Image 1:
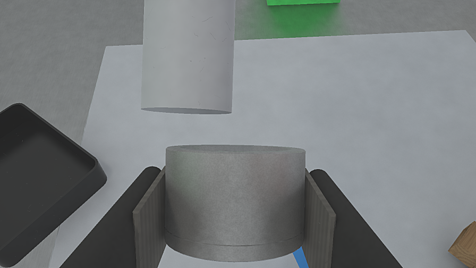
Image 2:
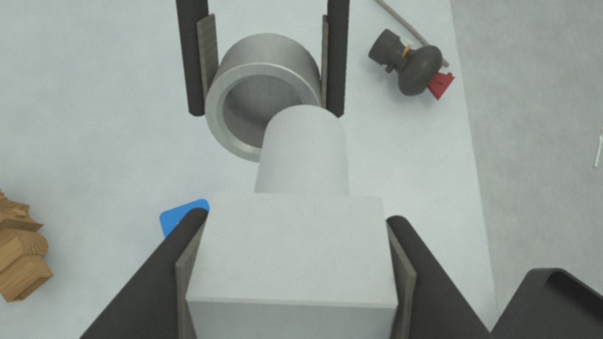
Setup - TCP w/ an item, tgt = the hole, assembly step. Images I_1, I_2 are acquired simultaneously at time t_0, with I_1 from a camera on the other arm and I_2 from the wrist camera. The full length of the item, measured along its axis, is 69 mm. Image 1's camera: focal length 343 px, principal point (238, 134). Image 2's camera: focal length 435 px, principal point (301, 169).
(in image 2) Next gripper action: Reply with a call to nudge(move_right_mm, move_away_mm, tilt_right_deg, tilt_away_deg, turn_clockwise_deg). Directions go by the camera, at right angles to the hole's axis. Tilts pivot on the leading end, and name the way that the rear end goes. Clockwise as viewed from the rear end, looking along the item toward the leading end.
nudge(-13.9, -0.3, 1, -1, 0)
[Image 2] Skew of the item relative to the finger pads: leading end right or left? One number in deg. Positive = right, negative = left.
1
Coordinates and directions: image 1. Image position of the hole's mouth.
(235, 147)
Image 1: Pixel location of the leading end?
(187, 111)
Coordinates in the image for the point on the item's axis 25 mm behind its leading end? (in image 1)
(190, 21)
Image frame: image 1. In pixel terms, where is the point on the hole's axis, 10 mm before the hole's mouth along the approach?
(236, 111)
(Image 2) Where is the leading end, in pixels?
(305, 140)
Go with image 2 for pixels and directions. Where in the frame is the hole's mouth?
(263, 117)
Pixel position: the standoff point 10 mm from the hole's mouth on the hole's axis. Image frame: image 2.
(260, 134)
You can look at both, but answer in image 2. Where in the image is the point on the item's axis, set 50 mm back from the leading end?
(296, 273)
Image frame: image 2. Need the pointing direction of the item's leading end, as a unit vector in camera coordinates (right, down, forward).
[0.04, -0.63, 0.78]
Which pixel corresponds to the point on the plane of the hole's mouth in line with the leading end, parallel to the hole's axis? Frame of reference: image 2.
(305, 123)
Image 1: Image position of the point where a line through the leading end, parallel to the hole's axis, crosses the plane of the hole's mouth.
(186, 146)
